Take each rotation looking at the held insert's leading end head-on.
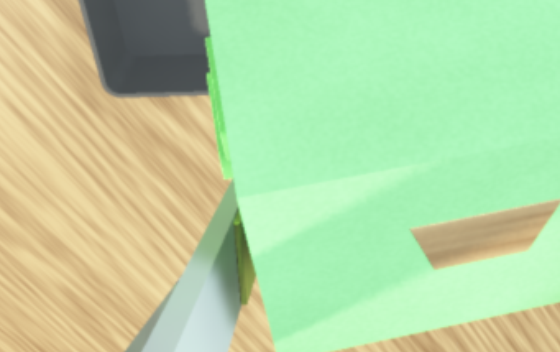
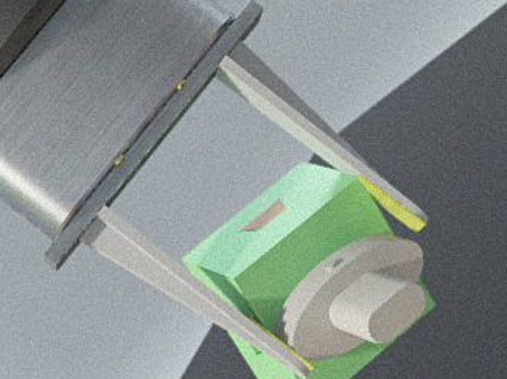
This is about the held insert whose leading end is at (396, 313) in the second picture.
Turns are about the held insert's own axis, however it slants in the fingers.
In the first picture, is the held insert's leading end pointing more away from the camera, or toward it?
away
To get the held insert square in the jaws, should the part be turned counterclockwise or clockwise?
counterclockwise
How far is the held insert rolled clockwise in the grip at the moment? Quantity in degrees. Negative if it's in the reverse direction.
+14
